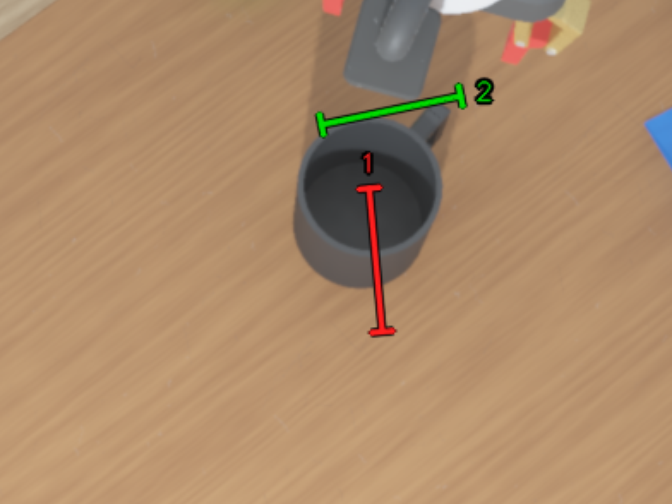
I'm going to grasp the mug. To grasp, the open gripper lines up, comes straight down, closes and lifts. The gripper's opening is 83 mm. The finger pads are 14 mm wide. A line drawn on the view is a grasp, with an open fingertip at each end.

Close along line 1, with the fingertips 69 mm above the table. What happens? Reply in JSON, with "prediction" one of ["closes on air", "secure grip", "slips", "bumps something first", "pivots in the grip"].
{"prediction": "secure grip"}
